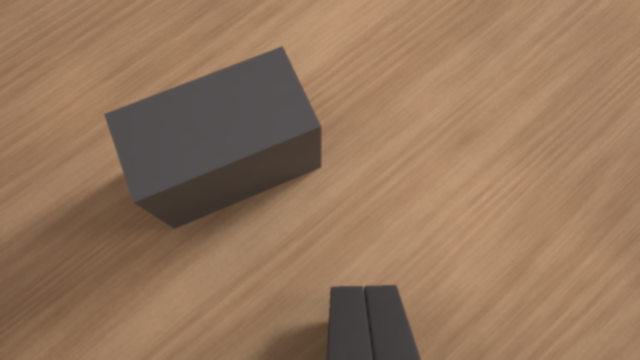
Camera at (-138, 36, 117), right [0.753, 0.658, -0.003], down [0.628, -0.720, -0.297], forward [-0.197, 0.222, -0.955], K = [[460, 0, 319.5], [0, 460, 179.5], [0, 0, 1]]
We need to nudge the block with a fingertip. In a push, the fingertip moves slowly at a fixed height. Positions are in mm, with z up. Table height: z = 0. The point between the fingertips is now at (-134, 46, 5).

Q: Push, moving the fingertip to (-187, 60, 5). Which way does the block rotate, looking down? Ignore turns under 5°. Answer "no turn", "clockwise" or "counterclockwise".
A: counterclockwise

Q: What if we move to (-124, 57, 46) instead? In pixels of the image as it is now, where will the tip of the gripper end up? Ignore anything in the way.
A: (484, 277)

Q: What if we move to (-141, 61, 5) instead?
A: (378, 234)

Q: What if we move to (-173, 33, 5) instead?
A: (205, 235)

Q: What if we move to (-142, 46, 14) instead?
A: (339, 274)
